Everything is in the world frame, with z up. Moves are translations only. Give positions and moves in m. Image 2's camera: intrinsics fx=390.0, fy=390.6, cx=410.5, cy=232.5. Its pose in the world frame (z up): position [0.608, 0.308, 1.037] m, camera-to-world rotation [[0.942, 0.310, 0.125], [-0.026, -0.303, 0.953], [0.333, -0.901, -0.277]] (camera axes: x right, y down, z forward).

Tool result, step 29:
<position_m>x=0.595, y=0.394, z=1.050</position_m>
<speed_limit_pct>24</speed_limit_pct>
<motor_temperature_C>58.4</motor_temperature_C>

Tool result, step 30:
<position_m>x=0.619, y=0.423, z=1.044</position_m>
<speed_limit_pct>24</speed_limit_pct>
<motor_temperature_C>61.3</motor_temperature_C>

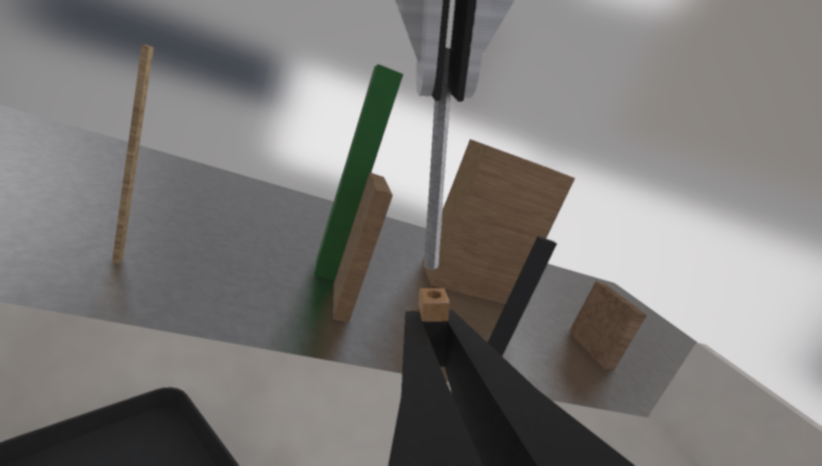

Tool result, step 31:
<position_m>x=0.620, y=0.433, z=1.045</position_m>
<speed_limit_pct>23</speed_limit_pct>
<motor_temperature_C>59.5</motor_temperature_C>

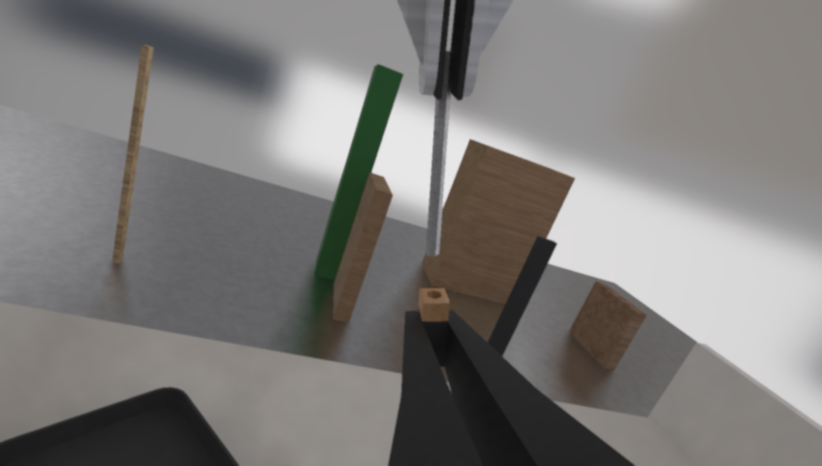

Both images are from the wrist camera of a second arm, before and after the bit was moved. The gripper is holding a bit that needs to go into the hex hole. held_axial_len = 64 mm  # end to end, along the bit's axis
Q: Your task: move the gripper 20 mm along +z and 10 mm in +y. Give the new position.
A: x=0.620, y=0.443, z=1.065

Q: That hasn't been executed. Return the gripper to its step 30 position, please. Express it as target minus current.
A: x=-0.001, y=-0.010, z=-0.001
